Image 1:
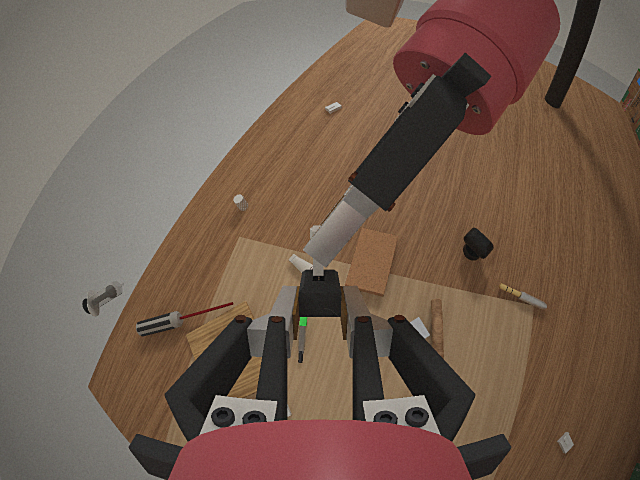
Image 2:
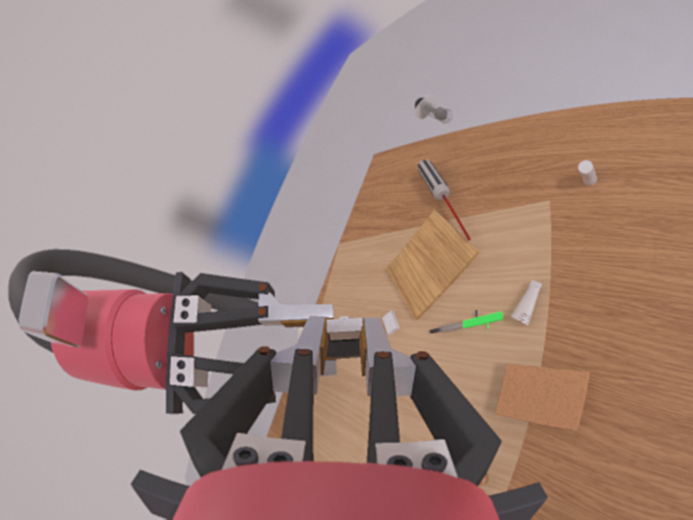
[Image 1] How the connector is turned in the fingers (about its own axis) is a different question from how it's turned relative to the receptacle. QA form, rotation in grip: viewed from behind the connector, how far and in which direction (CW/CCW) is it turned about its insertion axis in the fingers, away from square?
5.5° CCW
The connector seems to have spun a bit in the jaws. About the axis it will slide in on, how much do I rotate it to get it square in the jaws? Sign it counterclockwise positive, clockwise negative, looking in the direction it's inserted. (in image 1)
-5.5°
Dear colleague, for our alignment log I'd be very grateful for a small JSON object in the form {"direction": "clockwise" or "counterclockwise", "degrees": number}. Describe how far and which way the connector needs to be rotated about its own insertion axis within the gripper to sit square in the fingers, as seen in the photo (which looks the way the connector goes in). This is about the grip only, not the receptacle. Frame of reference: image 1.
{"direction": "clockwise", "degrees": 5.5}
